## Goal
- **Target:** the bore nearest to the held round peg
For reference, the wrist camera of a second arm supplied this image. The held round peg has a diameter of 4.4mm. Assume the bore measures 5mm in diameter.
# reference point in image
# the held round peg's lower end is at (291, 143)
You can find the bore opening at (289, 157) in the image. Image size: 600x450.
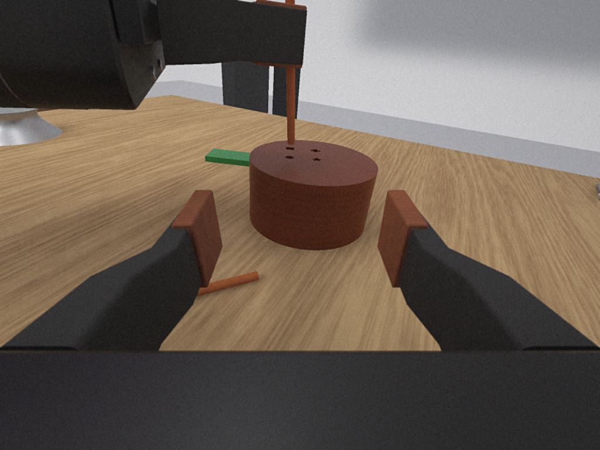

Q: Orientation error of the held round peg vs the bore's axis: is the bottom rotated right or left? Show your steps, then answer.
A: Bottom at (291, 143)
30 mm back along its center line: (290, 88)
If it were straight, that would be at (295, 87)
The difference has a component of 4.3 px left
At about 1.92 px/mm, that's 4.3 / 1.92 = 2.2 mm
Its rear end leans asin(2.2 / 30) = 4° that way, so its bottom points right
=> Right

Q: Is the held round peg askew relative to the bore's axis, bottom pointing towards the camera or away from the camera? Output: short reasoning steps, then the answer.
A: If it were straight, the held round peg would be seen about 73° from end-on
It's seen about 67° from end-on
Its rear end leans 73 - 67 = 6° towards the camera, so its bottom points away from the camera
=> Away
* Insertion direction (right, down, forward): [-0.09, 0.84, 0.53]
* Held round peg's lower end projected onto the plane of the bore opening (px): (290, 157)
